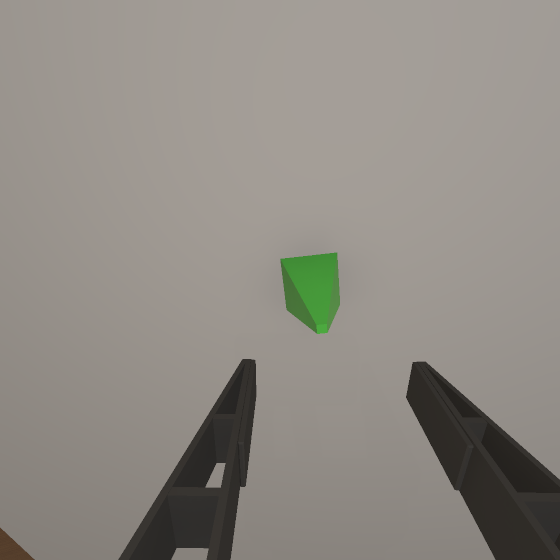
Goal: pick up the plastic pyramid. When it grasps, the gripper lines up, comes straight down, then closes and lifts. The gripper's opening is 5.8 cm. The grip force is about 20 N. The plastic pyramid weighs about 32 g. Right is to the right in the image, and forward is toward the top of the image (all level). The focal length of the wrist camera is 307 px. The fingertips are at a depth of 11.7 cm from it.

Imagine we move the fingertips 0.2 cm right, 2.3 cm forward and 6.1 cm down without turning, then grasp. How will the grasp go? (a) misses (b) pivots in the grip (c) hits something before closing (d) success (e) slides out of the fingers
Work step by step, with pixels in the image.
Open fingertips: (267, 269) and (374, 270)
Their height above the table: 3.9 cm
Way in: clear.
Between the pads: nothing. They close 0.4 cm to the side of it.
Answer: a

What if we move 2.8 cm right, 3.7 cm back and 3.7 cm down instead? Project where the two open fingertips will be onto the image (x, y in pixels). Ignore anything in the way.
(316, 390) and (425, 392)

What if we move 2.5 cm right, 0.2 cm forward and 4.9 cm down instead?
(311, 314) and (421, 316)

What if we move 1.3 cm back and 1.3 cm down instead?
(259, 382) and (393, 384)

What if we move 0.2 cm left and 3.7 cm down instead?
(258, 328) and (376, 330)

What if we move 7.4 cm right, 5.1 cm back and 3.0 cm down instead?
(402, 421) and (512, 422)

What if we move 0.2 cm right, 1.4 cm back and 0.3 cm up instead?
(260, 412) and (411, 414)

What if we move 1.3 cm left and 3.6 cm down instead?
(236, 329) and (354, 331)
